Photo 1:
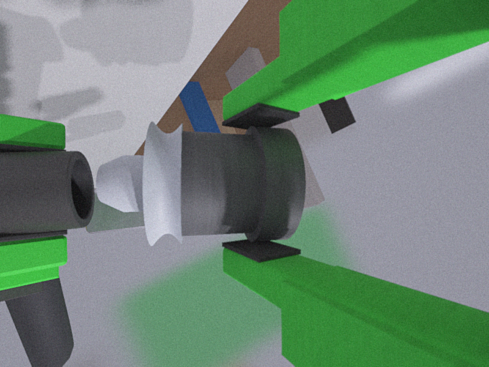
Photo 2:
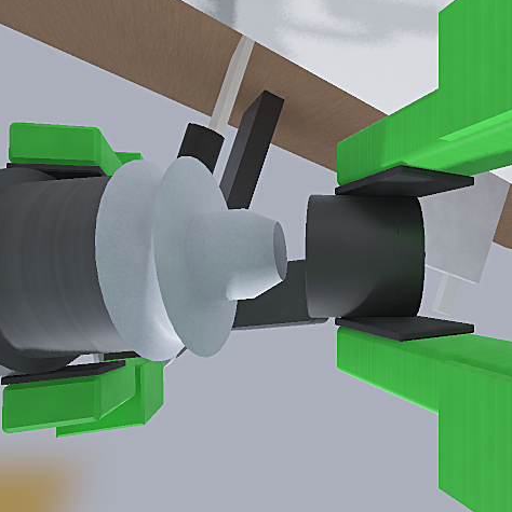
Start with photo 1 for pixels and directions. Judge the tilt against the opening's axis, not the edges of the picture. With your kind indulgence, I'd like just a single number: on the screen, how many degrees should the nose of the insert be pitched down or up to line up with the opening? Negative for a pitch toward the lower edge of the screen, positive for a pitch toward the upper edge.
-4°
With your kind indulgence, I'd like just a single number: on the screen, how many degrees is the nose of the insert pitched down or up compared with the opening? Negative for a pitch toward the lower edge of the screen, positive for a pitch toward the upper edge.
+4°
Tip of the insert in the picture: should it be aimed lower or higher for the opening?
lower
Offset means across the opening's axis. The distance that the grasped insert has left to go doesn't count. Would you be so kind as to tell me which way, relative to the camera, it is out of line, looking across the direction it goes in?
Toward the camera
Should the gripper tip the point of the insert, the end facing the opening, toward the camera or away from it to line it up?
Toward the camera
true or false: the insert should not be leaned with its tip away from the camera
true
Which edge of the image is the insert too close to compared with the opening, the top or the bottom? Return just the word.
top
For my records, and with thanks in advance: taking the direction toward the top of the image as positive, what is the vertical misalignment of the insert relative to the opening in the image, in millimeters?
+2 mm
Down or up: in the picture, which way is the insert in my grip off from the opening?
up
